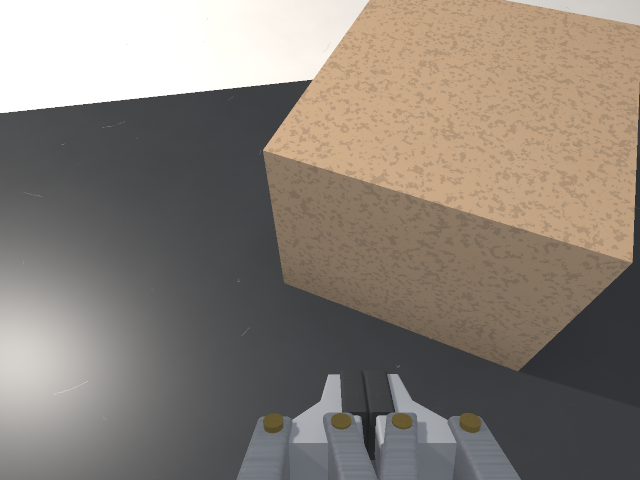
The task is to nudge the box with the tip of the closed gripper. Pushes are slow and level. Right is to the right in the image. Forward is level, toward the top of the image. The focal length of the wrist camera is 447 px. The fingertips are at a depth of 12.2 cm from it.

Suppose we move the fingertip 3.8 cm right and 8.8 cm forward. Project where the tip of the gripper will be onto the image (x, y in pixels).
(448, 160)

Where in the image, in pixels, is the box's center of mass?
(448, 164)

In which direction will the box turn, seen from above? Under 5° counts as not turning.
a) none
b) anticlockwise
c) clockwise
a
